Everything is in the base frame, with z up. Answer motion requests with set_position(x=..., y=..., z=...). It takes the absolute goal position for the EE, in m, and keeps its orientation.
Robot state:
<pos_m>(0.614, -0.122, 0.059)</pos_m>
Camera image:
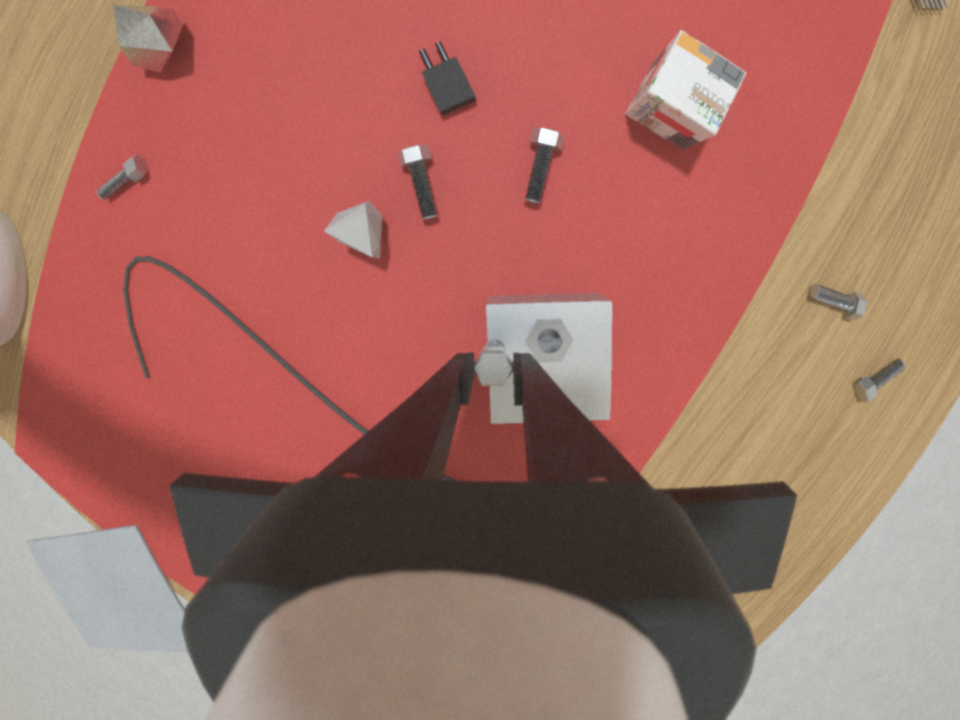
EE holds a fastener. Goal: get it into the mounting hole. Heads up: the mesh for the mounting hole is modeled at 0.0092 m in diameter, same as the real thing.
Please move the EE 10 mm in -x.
set_position(x=0.604, y=-0.122, z=0.059)
